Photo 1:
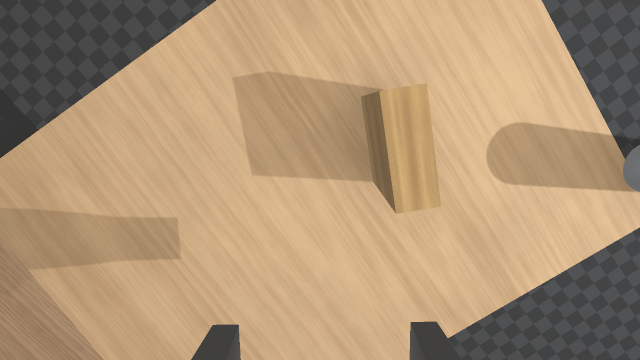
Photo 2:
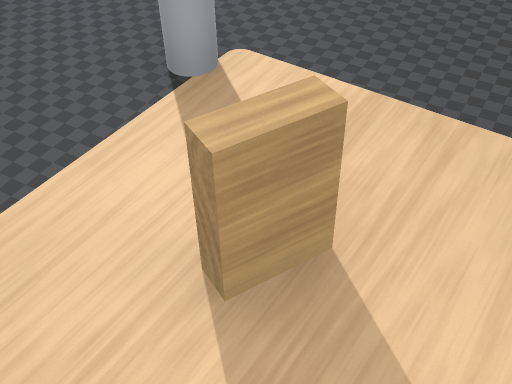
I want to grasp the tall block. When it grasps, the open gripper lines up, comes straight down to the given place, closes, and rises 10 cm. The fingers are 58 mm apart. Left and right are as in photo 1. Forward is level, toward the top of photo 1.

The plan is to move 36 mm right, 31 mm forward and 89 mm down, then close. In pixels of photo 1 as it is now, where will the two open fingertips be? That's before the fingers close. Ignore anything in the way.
[336, 204] and [441, 202]

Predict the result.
It's held firmly, and lifts cleanly.

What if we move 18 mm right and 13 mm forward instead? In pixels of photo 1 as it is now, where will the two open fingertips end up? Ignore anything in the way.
[291, 320] and [463, 317]

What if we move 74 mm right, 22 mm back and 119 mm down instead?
[391, 272] and [480, 270]
